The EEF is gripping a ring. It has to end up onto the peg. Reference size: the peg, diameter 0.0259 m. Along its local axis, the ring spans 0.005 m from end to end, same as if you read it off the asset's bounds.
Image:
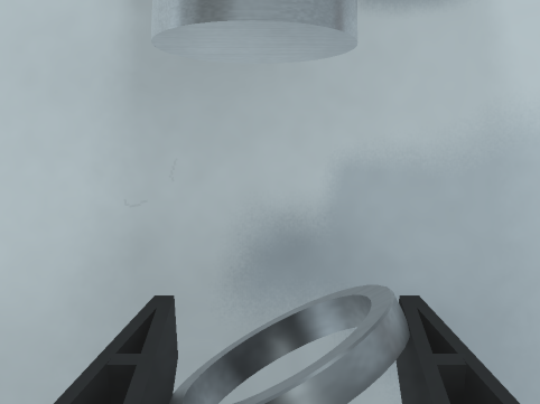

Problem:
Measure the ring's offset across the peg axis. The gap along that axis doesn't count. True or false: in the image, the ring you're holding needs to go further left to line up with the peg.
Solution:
True

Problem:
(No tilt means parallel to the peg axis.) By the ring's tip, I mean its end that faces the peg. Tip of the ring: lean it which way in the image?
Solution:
Right

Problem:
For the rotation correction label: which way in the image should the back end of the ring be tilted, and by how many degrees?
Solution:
Left, 27°

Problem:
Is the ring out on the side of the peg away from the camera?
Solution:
Yes

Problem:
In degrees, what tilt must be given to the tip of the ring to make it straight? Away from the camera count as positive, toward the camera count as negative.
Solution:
+5°
